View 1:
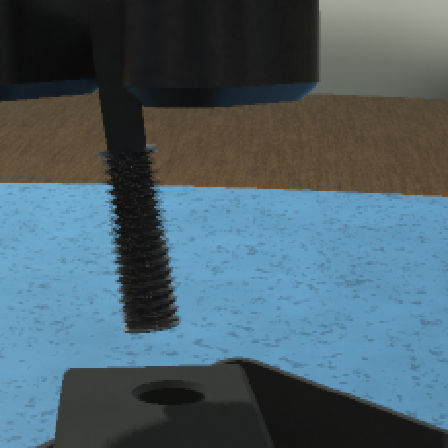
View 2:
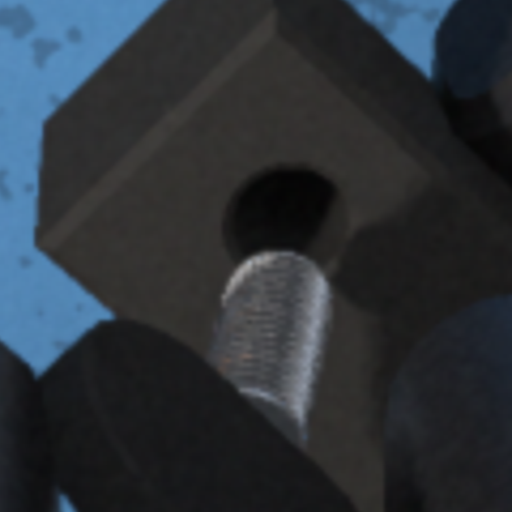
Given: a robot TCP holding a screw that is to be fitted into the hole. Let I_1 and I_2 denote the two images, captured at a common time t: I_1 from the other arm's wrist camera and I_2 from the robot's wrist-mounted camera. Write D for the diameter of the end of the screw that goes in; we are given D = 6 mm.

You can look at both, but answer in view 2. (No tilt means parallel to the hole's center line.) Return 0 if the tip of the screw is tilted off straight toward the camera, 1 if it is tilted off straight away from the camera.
1
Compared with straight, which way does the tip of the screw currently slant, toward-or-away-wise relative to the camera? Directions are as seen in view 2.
Away from the camera
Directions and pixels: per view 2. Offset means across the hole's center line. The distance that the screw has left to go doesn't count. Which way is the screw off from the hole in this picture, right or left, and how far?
Left, 1 mm
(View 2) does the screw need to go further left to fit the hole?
no
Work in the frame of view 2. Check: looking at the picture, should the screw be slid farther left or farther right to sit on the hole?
Farther right
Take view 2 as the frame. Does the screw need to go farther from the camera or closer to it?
Closer to the camera, by 1 mm.
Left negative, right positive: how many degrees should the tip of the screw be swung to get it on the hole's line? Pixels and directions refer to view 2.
-9°
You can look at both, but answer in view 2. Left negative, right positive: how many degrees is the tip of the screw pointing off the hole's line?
9°
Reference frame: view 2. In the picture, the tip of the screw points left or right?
right
